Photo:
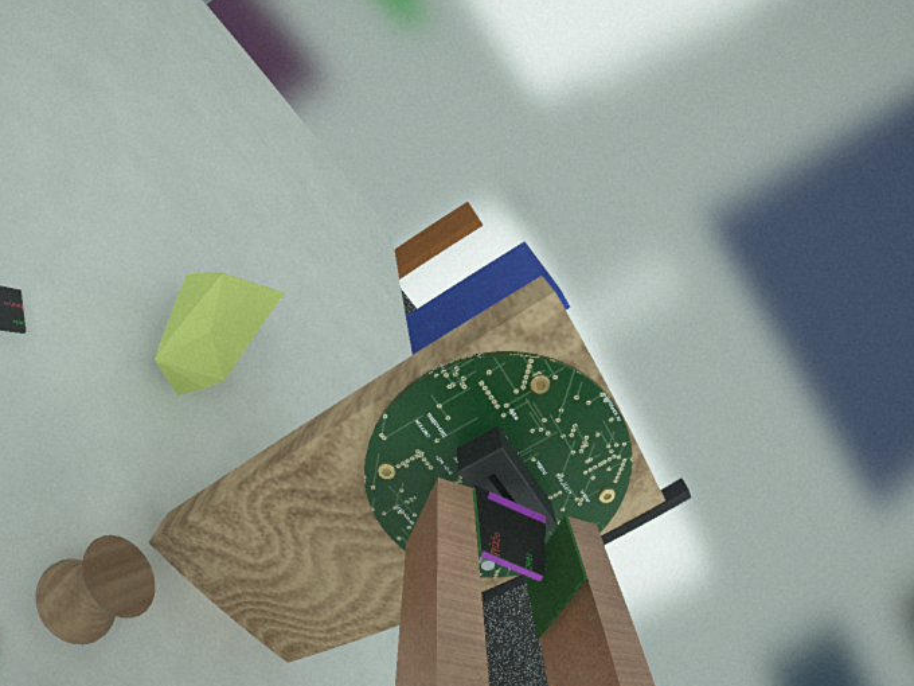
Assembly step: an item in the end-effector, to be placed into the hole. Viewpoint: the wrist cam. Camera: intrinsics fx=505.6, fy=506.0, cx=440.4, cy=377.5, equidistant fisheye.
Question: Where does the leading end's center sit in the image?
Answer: (509, 503)

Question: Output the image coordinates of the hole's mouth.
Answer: (510, 501)

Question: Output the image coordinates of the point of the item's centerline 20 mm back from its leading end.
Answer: (503, 536)

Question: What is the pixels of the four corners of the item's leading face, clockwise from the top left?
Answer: (474, 484), (545, 515), (542, 521), (471, 489)

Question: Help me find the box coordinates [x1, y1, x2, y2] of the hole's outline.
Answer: [487, 473, 531, 527]

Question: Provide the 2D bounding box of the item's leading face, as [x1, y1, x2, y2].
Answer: [471, 484, 545, 521]

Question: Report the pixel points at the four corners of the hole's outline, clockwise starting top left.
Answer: (487, 477), (494, 473), (531, 524), (525, 527)

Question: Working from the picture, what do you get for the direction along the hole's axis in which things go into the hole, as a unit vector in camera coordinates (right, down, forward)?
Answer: [0.01, -0.40, 0.92]

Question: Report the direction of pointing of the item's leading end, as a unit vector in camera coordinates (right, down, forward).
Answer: [0.19, -0.23, 0.95]

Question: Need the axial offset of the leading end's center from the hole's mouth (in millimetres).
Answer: 4.0

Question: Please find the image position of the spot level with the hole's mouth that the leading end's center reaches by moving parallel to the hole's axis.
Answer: (507, 495)

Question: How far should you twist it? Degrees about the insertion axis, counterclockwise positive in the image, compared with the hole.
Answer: -35

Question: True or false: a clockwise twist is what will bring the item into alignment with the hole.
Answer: True

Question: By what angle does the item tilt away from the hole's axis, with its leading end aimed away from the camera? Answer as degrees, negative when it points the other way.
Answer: 12

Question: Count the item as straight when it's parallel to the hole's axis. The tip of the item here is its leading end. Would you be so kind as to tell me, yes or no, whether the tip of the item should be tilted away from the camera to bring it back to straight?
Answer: No

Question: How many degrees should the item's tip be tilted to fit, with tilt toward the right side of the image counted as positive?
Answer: -8°

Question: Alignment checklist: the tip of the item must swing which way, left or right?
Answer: left

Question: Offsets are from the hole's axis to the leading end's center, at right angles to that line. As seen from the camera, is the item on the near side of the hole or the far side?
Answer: near

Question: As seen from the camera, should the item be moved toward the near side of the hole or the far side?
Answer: far
